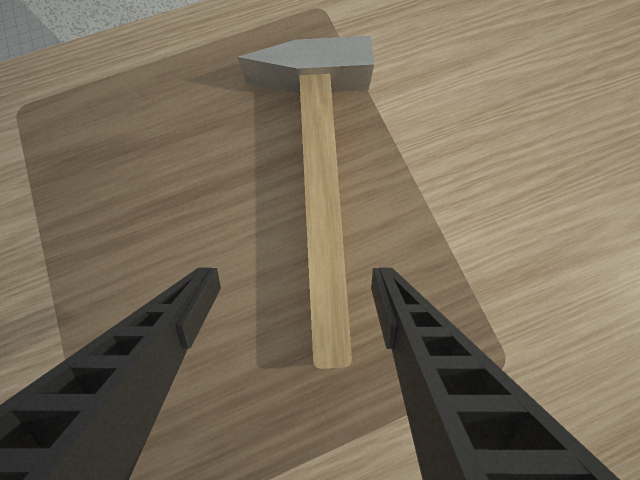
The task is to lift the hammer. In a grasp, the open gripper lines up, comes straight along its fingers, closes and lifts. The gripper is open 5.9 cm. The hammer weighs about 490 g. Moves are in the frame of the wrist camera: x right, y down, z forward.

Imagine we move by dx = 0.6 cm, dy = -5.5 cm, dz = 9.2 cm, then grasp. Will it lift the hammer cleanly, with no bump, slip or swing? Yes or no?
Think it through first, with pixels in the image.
Open fingertips: [273, 182] and [356, 182]
Their height above the table: 1.7 cm
Way in: clear.
The fingers overlap it by 0.7 cm from their tips.
Width at the pads: 2.3 cm
Once gripped, the pads press on it head-on.
Weight: about 490 g
Center of mass: [319, 82]
That's more twist than the pads can resist.
Answer: No
